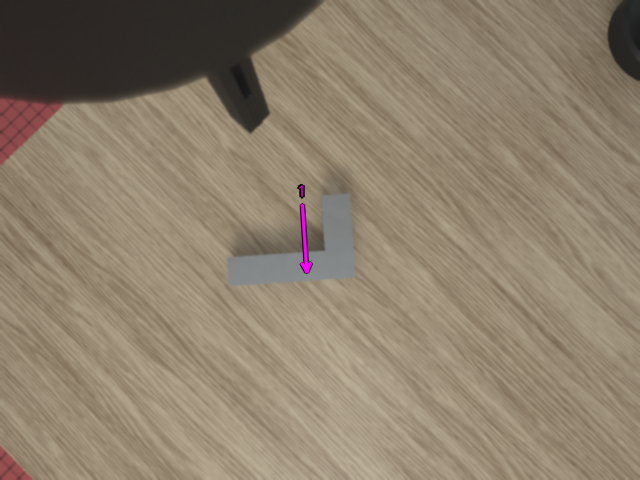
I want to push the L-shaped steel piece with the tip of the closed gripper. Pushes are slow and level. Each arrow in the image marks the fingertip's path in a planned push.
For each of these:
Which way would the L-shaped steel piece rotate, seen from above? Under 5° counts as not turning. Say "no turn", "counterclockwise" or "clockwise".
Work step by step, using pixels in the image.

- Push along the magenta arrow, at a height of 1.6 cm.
Center of mass: (305, 253)
Path: (302, 205) to (306, 271)
The line of the push goes through the center of mass.
That leaves almost no lever to turn it.
Answer: no turn
